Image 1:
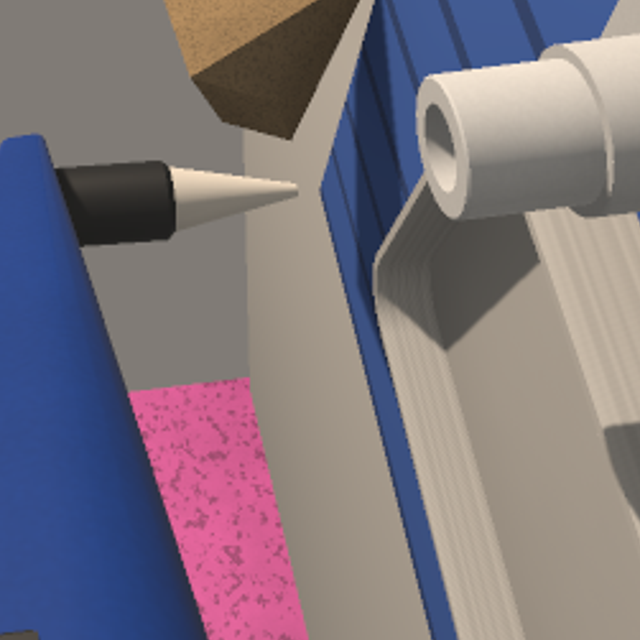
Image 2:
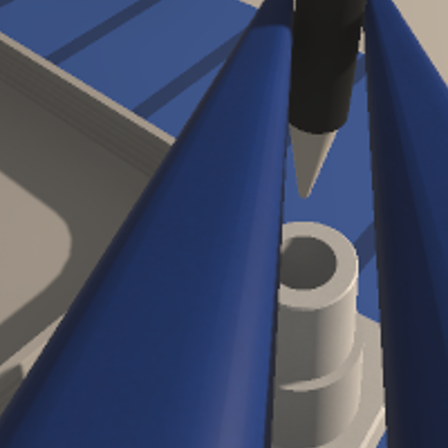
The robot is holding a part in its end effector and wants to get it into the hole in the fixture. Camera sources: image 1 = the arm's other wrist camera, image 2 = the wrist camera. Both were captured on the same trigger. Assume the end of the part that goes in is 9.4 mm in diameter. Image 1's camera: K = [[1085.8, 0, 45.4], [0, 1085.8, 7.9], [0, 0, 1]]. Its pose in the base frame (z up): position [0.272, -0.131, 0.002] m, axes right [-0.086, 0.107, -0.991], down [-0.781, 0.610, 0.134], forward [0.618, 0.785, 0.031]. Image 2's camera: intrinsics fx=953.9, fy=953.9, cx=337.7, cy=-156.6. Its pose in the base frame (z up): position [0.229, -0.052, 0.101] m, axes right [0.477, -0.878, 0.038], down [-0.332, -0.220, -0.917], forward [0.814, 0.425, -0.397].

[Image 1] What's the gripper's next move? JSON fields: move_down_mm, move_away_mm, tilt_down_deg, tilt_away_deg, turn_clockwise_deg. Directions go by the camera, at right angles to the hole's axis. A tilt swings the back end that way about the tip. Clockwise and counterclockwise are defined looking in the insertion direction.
{"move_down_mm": -3.5, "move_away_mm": 4.8, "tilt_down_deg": 3, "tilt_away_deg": 4, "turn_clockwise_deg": 0}
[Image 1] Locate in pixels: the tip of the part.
[296, 190]
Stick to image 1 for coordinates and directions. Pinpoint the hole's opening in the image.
[439, 147]
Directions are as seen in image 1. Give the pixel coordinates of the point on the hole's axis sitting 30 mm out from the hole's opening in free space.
[240, 173]
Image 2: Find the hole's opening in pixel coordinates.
[303, 262]
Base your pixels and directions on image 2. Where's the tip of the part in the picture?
[303, 194]
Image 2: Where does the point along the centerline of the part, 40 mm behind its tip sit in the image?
[329, 11]
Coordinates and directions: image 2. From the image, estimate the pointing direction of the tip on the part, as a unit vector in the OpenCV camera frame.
[-0.12, 0.90, 0.42]
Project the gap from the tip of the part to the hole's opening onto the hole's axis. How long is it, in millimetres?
22.9 mm
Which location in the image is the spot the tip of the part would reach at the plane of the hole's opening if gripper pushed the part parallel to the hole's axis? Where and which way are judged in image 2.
[301, 286]
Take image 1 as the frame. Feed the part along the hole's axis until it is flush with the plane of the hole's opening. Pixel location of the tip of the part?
[454, 169]
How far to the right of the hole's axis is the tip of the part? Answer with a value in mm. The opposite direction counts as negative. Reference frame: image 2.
-0.3
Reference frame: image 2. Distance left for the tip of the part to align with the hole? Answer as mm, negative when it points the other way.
-0.3
